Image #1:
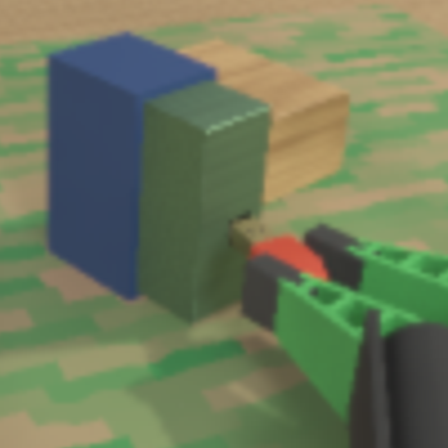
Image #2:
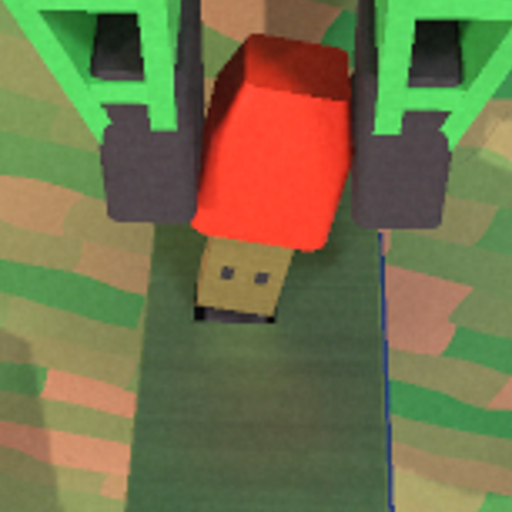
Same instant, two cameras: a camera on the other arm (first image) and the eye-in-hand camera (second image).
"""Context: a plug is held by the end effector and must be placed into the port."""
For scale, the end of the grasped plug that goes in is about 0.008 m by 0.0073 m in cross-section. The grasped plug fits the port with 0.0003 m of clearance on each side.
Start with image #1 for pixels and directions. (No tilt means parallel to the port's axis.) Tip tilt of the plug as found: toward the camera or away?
As found, the tip is tilted 6° away from the camera.
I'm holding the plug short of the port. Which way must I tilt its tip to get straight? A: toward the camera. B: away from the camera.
A
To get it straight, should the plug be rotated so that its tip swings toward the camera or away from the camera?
Toward the camera
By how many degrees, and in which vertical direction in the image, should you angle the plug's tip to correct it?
11° down
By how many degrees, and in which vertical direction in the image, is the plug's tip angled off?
11° up
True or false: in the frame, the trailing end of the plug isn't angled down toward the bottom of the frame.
False
